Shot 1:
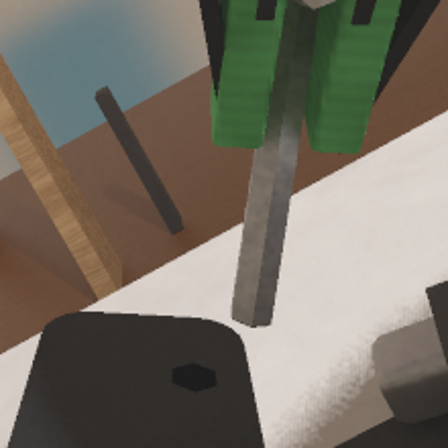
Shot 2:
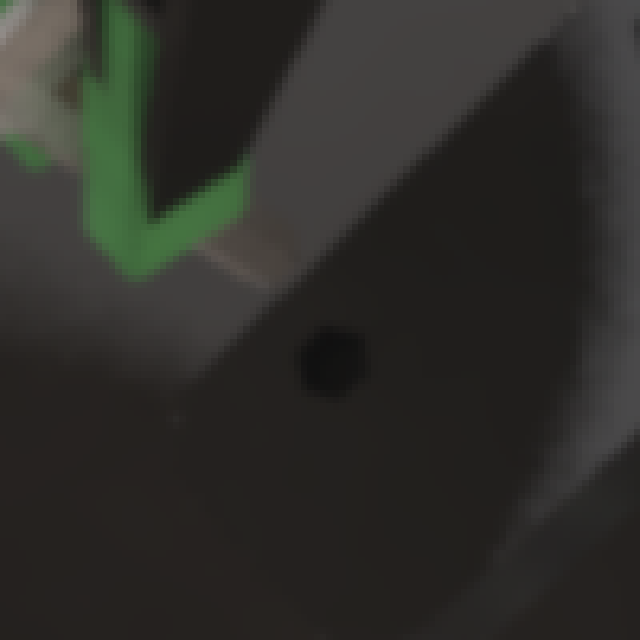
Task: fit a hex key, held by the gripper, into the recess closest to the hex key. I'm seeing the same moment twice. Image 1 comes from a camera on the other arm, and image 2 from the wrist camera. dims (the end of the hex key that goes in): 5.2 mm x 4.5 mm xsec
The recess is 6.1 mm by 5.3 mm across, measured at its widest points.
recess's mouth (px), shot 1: (194, 377)
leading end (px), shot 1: (250, 318)
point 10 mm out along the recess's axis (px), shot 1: (199, 298)
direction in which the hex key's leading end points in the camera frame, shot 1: [-0.13, 0.99, 0.09]
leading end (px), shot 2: (270, 254)
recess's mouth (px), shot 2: (332, 362)
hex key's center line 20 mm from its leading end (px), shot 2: (147, 172)
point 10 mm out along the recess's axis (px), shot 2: (291, 333)
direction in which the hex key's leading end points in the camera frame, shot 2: [0.52, 0.18, 0.83]
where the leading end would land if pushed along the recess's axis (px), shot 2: (309, 285)
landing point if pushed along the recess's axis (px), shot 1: (244, 393)
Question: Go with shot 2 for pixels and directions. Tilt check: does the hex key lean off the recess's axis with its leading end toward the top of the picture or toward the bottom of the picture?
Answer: down
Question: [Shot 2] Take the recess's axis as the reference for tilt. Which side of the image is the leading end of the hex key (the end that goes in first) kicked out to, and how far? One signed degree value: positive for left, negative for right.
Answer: -5°
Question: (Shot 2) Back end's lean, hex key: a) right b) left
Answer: b
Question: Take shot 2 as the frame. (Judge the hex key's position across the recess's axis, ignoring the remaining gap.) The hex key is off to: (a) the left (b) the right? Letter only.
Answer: a
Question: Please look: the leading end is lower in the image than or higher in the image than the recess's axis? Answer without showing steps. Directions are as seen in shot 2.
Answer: higher
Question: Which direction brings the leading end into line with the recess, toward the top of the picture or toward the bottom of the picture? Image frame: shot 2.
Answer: down
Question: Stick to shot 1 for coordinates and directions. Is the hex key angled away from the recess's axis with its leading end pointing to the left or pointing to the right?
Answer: left
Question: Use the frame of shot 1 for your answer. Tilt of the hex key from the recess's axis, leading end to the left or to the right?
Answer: left
